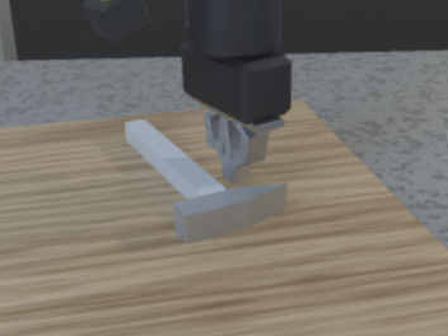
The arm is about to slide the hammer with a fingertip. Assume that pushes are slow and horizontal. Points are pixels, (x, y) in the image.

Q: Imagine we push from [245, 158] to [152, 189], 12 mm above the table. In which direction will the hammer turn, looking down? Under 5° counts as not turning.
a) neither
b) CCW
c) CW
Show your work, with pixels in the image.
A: In the image, it goes mostly left.
The center of mass is at [217, 205].
The push's line passes above the center of mass.
Pushing left, above the center of mass, turns it counterclockwise.
Answer: b
